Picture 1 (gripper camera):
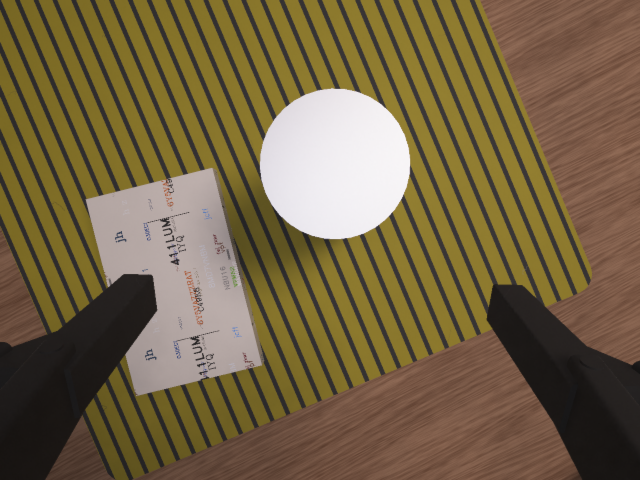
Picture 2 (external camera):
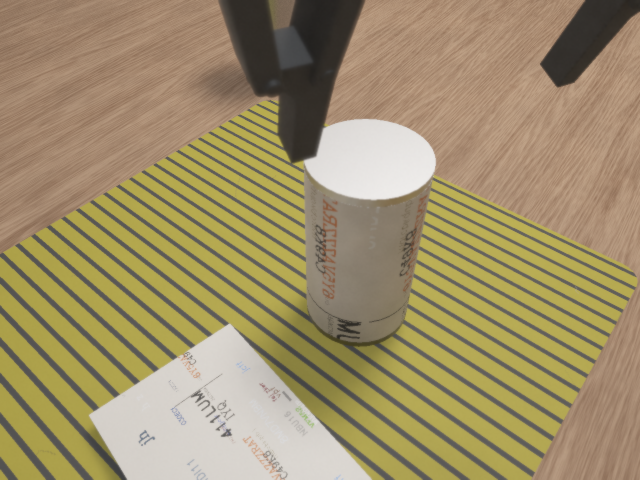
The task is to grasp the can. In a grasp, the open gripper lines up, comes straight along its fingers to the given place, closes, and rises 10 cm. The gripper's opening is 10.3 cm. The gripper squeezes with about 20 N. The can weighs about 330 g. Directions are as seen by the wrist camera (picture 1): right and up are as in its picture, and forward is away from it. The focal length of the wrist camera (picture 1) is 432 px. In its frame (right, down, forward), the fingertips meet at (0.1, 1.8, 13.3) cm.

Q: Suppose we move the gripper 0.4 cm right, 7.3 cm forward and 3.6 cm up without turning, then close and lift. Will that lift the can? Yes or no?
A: Yes
